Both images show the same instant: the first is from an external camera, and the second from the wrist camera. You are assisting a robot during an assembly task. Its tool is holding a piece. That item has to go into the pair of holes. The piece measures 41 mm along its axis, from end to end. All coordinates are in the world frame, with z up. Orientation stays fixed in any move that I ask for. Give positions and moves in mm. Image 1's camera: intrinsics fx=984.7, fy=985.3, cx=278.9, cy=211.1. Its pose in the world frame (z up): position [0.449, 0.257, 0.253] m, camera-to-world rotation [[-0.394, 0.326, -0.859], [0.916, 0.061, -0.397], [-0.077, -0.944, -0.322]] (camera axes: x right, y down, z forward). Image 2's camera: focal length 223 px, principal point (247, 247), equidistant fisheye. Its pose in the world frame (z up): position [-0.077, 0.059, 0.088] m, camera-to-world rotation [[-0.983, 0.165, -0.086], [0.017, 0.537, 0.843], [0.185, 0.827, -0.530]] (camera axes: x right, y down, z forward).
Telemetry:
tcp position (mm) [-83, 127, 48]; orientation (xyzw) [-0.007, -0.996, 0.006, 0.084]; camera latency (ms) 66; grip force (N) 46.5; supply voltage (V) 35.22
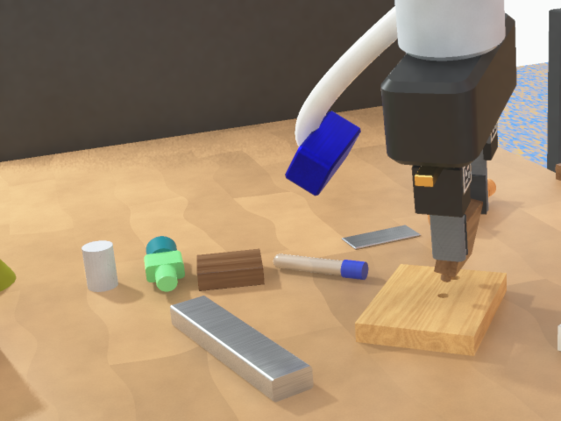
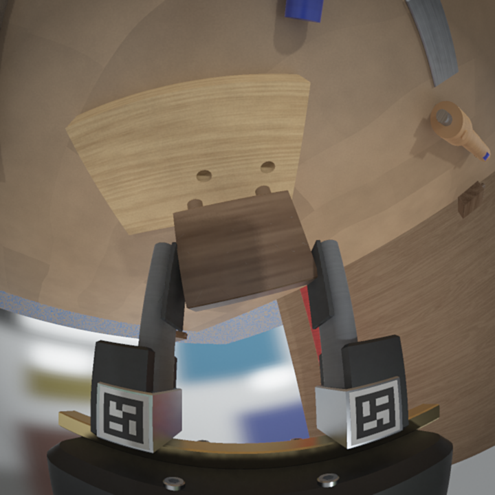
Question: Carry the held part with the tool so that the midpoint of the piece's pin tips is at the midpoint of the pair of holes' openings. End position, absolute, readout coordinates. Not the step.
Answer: [-88, 124, 37]
